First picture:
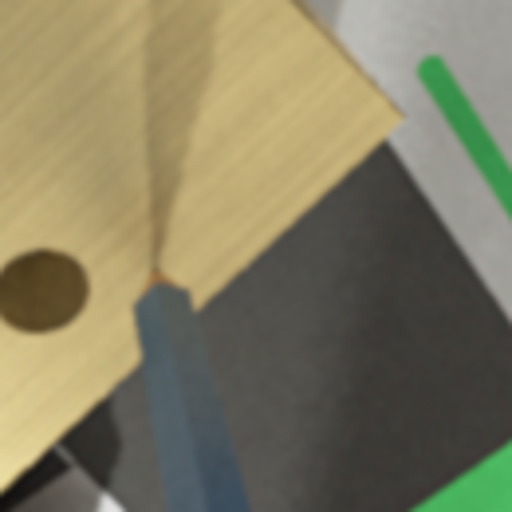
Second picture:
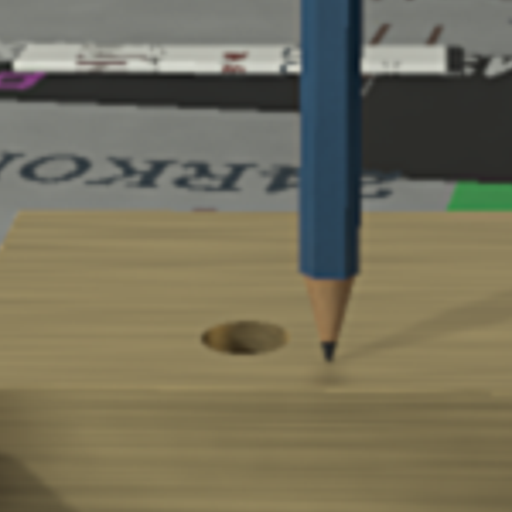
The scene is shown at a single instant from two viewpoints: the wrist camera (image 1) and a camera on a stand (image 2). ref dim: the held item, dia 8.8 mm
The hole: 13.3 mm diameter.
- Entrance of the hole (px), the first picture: [41, 292]
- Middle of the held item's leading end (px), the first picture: [155, 270]
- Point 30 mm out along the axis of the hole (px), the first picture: [64, 425]
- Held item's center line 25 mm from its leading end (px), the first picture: [174, 356]
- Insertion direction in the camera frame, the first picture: [-0.24, -0.37, 0.90]
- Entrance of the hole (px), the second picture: [245, 337]
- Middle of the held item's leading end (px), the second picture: [328, 361]
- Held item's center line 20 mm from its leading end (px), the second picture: [330, 223]
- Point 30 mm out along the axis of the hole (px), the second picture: [242, 142]
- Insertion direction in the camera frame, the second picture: [0.02, 0.98, 0.21]
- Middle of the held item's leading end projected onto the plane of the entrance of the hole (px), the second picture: [328, 362]
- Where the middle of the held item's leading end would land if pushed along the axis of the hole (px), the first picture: [154, 269]

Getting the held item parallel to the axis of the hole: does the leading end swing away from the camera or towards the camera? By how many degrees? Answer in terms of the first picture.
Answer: 6.3° towards

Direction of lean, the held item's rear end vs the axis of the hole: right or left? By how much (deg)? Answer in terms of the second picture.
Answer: 1.3° right

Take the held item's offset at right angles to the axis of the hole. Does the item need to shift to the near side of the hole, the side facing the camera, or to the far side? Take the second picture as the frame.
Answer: far

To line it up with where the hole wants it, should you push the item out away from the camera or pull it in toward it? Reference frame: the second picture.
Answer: Push out
